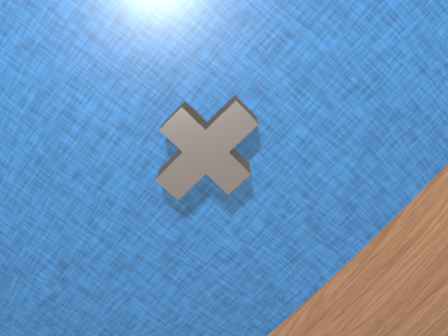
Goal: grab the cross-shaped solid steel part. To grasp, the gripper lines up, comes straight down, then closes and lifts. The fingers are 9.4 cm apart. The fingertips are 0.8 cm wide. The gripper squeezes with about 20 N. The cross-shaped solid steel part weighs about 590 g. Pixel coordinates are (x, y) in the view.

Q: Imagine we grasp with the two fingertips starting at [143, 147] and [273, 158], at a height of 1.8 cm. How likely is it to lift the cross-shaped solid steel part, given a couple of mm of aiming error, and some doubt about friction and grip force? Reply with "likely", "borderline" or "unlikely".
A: likely
